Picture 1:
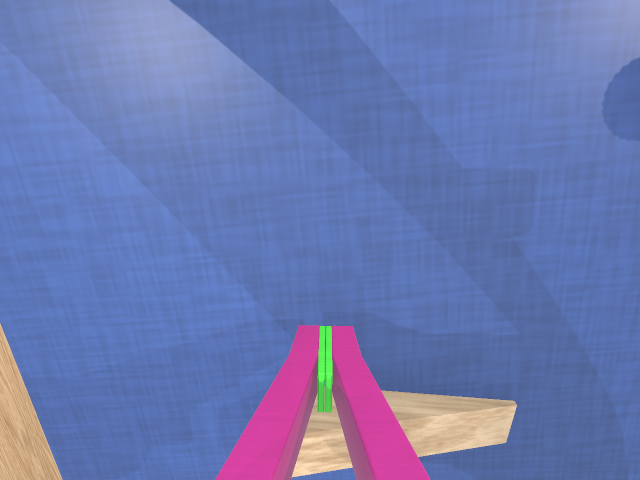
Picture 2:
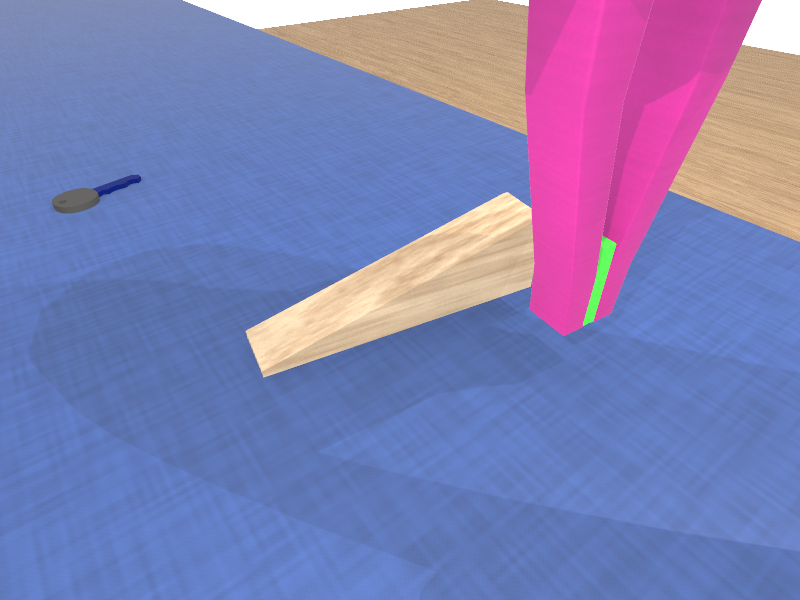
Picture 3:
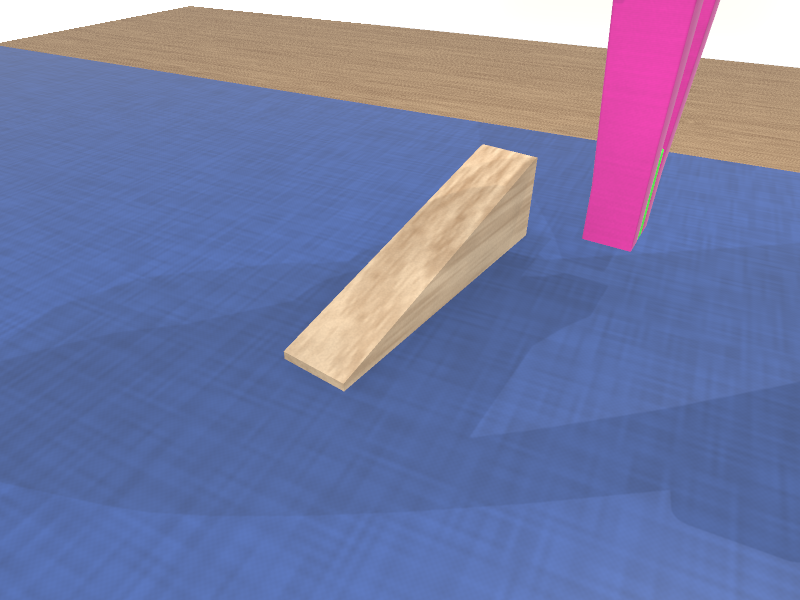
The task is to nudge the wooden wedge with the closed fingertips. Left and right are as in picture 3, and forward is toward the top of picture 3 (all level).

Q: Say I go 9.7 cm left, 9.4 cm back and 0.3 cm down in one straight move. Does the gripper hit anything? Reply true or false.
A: false
